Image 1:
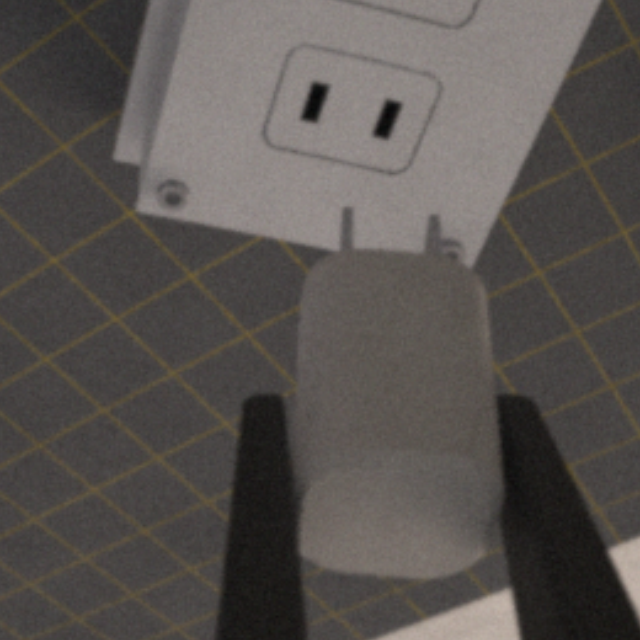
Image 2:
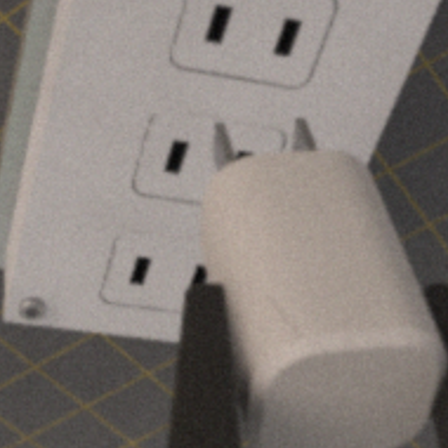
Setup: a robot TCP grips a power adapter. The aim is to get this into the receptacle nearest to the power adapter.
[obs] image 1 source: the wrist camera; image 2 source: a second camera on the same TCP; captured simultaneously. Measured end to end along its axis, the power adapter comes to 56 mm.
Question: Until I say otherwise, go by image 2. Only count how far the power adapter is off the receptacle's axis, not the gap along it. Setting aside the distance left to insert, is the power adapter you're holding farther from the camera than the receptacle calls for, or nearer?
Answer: Nearer
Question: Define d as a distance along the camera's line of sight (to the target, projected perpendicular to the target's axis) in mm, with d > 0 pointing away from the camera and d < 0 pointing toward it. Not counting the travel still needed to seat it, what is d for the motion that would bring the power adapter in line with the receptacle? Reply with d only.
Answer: 1.1
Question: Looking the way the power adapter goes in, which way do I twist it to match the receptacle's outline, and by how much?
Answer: Clockwise, 13°
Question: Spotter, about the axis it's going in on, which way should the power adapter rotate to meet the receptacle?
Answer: Clockwise
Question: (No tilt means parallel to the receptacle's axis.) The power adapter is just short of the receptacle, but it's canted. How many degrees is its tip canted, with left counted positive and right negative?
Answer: +5°
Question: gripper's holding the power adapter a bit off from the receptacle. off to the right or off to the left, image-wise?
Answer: to the left
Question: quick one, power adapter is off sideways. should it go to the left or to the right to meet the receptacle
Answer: to the right
